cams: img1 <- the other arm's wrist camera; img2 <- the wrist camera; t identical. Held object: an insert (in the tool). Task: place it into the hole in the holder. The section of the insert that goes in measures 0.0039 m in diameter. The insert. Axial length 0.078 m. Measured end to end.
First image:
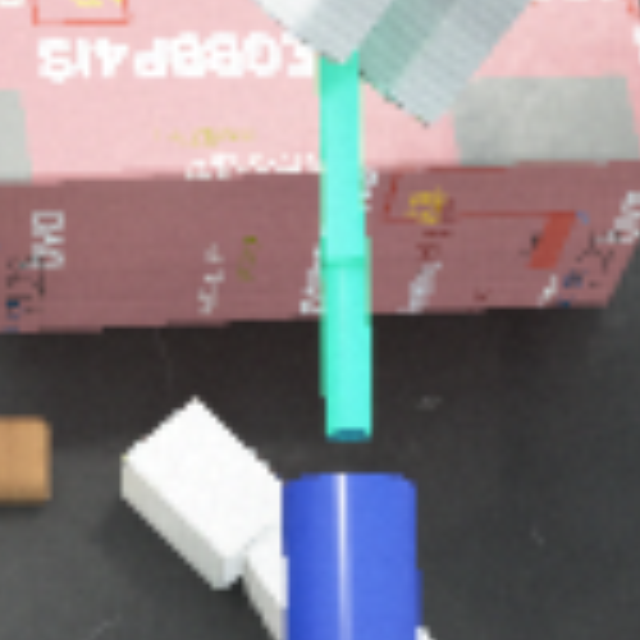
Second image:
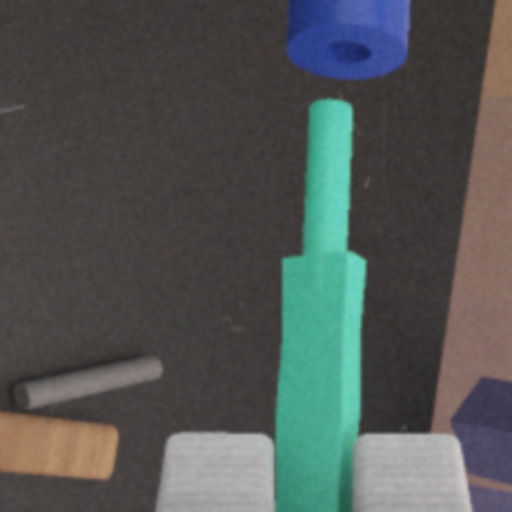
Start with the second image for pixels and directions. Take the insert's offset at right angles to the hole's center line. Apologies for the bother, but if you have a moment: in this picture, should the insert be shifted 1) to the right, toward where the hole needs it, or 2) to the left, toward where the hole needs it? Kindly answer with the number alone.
1
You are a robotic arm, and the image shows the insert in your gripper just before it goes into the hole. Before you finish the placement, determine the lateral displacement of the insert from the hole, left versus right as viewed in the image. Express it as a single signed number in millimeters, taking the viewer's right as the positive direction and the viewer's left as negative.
-1 mm
